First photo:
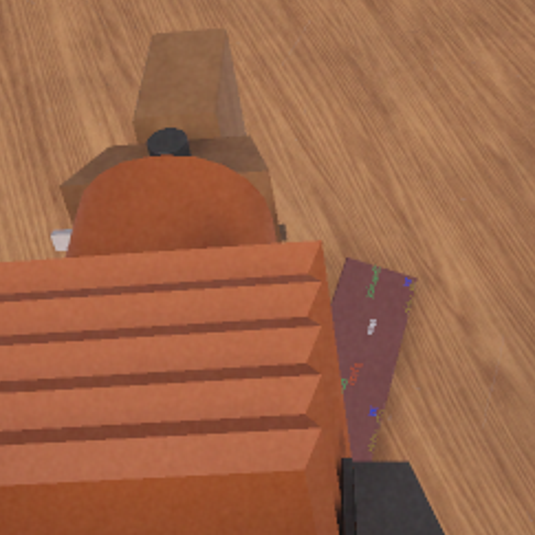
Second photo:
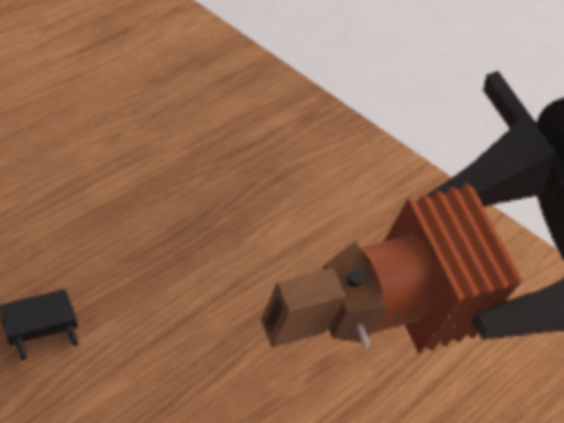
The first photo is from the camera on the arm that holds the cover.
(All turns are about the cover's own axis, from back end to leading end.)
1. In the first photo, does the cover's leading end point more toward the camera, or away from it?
away
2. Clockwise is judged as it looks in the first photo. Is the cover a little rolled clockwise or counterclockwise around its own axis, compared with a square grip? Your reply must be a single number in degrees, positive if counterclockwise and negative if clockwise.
6
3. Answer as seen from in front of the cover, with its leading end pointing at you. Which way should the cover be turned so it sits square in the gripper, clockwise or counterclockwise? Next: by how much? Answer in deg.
counterclockwise, 6°
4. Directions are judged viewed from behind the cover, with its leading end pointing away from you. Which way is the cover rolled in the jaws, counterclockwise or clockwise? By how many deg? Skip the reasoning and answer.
counterclockwise, 6°
